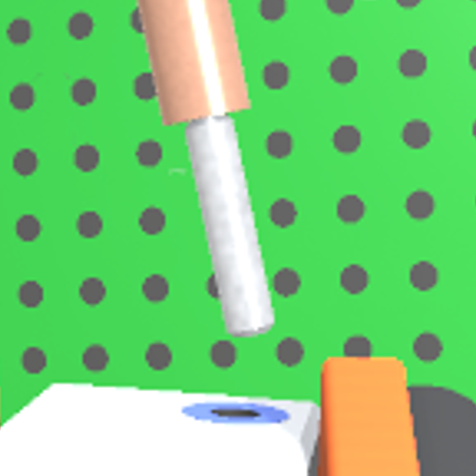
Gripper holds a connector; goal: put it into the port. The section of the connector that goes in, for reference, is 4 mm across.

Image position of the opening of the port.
(235, 413)
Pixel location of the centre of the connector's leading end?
(252, 333)
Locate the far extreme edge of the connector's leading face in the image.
(252, 331)
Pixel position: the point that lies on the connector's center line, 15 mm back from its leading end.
(214, 153)
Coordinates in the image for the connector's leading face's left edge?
(235, 337)
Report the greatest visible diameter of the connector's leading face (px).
34
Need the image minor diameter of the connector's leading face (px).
4
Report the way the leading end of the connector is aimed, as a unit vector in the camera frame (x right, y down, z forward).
[0.20, 0.98, 0.04]
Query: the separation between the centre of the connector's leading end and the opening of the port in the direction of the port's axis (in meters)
0.0072
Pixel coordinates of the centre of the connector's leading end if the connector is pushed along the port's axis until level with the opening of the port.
(247, 420)
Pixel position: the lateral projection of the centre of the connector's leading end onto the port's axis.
(239, 328)
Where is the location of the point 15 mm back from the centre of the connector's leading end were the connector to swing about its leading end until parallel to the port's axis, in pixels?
(262, 149)
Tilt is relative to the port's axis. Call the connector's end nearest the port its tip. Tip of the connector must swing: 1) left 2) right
1
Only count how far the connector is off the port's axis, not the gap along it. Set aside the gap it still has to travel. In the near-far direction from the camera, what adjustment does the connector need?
Move it farther from the camera.
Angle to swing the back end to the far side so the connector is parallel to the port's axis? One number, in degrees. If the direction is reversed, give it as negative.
-2
